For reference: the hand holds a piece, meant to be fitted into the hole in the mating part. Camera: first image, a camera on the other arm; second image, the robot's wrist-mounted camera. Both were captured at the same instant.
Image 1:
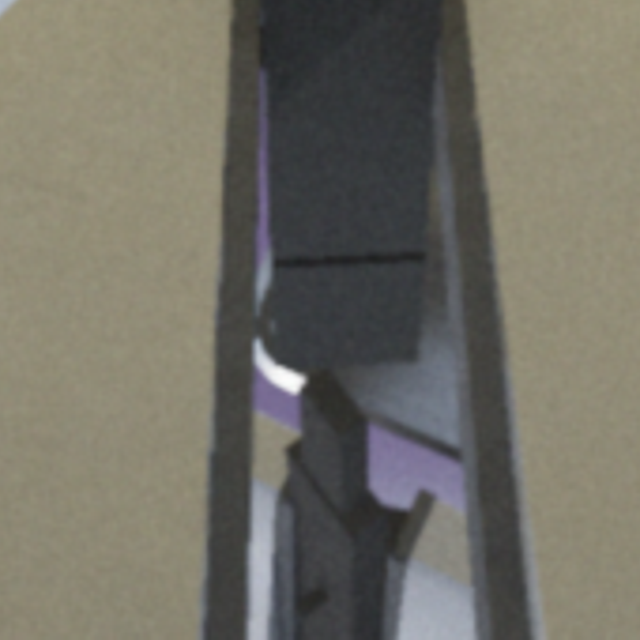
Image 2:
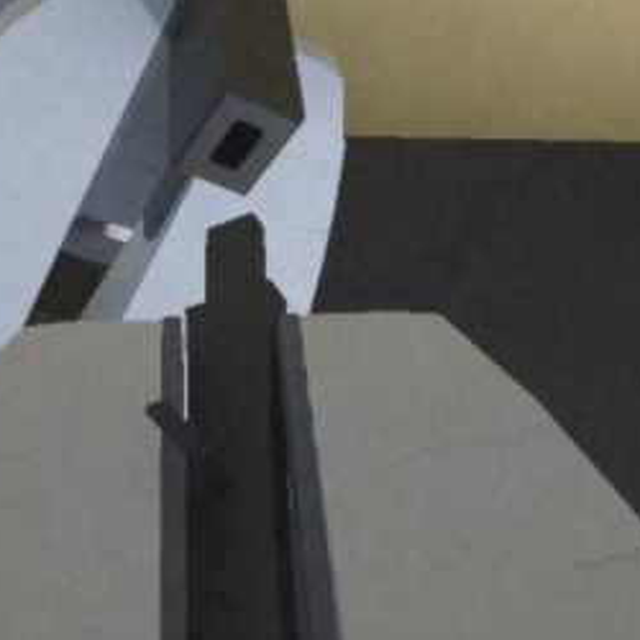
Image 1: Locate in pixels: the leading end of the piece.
(332, 400)

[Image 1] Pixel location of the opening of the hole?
(339, 289)

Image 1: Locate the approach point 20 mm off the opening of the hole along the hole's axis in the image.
(336, 515)

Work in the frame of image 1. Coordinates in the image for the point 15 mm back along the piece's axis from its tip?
(338, 568)

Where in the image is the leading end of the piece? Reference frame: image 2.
(235, 228)

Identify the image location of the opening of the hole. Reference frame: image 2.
(236, 146)

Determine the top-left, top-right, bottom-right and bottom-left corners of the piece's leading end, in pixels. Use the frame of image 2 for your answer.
(204, 228), (253, 210), (265, 227), (217, 245)

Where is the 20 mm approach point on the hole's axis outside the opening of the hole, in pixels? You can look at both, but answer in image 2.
(253, 377)

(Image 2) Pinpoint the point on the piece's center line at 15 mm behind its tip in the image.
(236, 423)

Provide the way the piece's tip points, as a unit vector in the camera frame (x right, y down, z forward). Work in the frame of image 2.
[0.02, -0.66, 0.75]

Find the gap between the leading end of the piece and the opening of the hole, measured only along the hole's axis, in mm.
7

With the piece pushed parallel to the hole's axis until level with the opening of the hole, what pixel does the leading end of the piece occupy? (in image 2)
(230, 162)

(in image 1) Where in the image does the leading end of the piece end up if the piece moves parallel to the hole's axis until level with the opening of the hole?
(333, 317)

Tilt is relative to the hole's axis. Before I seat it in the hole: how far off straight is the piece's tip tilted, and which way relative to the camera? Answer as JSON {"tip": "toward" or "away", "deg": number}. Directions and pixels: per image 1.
{"tip": "away", "deg": 2}

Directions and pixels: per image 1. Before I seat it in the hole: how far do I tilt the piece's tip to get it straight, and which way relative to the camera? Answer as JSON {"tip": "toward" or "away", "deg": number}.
{"tip": "toward", "deg": 2}

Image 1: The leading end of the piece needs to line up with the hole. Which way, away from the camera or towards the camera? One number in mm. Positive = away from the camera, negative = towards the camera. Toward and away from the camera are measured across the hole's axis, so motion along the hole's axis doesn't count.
1

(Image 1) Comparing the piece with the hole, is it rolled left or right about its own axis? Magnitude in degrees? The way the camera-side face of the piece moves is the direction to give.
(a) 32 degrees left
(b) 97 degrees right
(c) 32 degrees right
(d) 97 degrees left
c

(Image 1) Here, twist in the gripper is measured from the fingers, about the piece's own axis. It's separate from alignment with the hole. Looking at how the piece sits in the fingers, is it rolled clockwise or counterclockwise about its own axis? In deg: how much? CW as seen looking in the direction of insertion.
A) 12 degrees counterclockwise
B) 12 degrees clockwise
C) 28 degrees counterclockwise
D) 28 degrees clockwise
C

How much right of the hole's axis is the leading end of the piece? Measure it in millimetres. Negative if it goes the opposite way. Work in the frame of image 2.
0

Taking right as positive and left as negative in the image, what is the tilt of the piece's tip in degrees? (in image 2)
2°

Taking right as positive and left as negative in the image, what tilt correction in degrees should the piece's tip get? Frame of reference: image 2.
-2°
